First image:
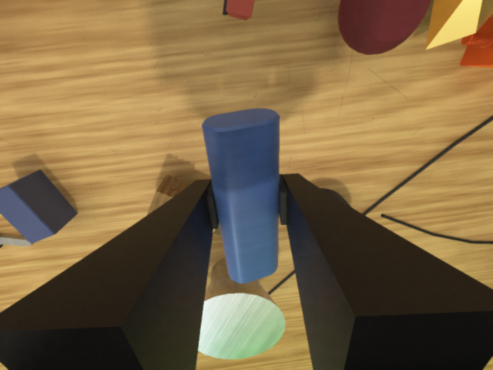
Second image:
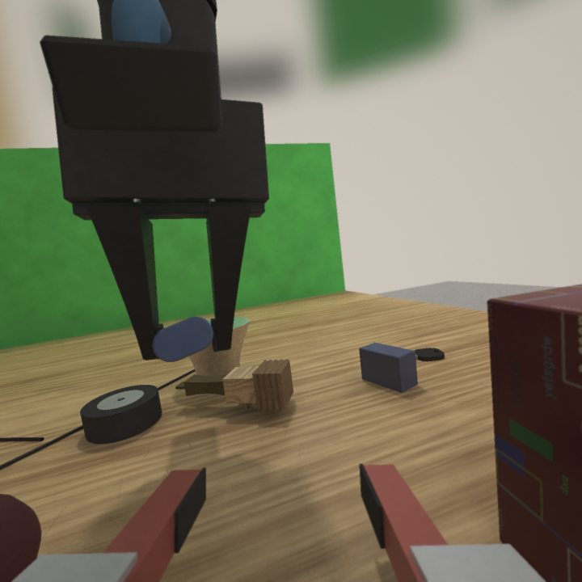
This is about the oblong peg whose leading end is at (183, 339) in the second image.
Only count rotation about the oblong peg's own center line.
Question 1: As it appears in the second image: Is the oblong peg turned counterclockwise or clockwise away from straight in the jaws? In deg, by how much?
17.1° counterclockwise
